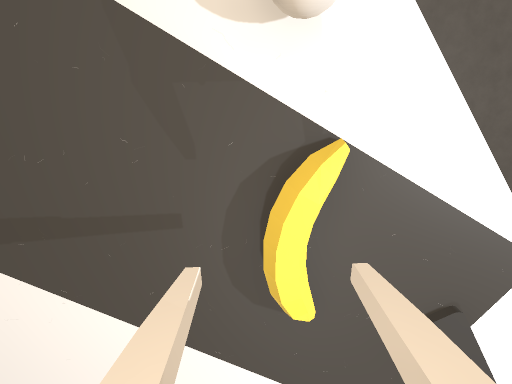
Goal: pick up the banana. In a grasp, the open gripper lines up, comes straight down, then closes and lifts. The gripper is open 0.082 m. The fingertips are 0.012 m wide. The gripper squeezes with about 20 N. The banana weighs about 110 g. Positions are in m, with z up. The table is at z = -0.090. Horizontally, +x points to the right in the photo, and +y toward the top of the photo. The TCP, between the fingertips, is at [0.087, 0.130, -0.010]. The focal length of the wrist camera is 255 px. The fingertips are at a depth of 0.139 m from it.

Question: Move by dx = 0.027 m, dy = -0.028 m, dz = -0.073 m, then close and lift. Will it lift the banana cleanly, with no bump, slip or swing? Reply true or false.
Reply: true

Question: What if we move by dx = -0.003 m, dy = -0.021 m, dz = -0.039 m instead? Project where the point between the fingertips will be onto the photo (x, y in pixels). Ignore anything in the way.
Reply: [267, 263]

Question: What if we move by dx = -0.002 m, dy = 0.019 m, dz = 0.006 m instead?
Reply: [274, 247]

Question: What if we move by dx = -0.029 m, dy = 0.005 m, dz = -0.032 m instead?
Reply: [227, 237]

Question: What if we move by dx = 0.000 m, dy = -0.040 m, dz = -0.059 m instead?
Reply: [268, 268]
